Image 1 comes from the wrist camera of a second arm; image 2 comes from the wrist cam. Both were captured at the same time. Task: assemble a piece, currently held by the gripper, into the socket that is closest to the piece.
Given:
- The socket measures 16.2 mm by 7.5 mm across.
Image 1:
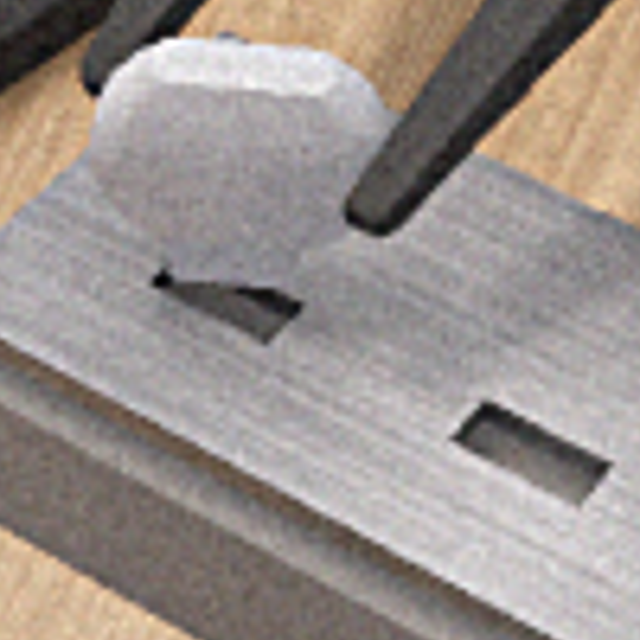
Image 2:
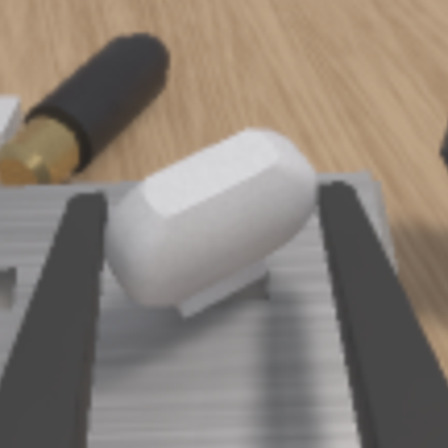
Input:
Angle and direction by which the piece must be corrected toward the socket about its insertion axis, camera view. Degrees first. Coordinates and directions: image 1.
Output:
29° clockwise
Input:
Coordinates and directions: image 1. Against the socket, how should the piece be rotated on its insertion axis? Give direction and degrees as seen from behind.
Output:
Clockwise 29°
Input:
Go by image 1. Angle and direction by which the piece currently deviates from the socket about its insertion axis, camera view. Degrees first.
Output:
29° counterclockwise
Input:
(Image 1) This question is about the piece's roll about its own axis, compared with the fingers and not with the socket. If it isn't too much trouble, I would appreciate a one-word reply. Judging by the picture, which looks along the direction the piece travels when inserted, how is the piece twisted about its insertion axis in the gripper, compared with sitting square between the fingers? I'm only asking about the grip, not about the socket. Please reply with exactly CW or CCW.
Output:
CCW
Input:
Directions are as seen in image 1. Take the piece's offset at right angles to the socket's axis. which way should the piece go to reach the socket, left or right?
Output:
left
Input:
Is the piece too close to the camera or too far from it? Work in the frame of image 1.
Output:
Too far
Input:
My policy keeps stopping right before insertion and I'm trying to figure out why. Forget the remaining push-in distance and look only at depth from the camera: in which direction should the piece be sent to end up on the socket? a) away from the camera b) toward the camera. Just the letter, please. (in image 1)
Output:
b
